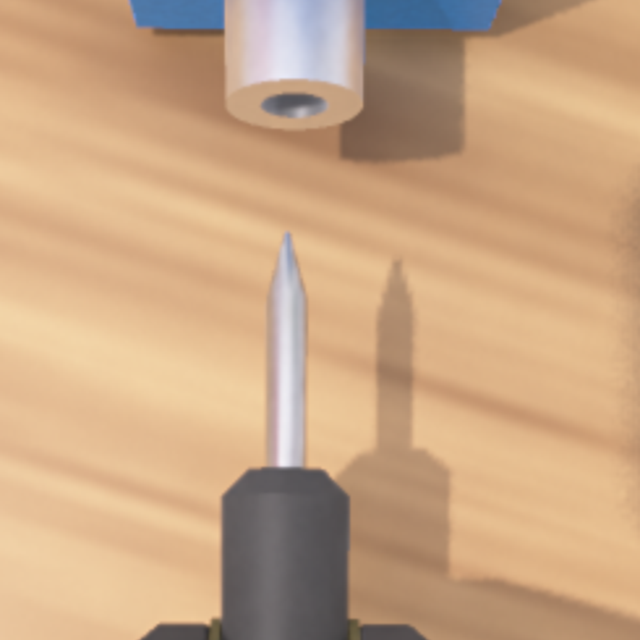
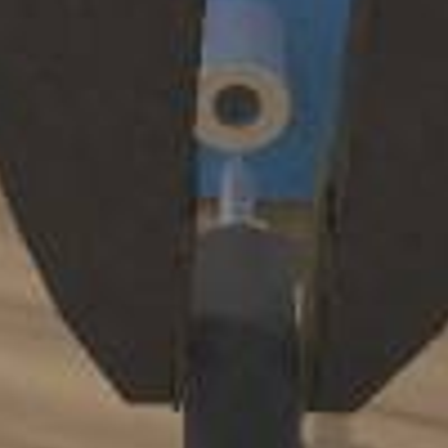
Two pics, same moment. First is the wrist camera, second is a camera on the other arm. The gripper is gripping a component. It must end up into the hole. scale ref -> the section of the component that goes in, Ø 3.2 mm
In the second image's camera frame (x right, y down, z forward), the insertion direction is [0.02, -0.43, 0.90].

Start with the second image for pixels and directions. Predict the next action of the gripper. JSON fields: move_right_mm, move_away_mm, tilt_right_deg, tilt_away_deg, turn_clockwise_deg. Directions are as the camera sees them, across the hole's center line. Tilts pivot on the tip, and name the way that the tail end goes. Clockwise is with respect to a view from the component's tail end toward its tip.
{"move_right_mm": 0.4, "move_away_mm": 0.6, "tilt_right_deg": 0, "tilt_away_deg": 0, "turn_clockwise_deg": 0}

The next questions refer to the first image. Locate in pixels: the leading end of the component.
[287, 232]

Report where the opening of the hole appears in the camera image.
[294, 105]

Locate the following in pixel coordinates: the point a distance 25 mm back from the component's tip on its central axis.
[285, 570]

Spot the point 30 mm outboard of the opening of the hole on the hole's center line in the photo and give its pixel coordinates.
[292, 516]

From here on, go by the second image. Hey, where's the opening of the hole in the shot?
[237, 107]

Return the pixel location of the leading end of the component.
[234, 152]

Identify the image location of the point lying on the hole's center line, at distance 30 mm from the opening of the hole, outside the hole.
[244, 285]

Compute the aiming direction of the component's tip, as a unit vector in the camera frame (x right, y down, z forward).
[0.02, -0.43, 0.90]

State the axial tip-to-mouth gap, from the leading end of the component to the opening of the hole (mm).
9.1 mm

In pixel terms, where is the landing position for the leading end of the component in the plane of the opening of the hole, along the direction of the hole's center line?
[232, 101]

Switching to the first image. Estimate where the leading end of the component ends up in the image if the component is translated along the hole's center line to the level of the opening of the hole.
[287, 102]
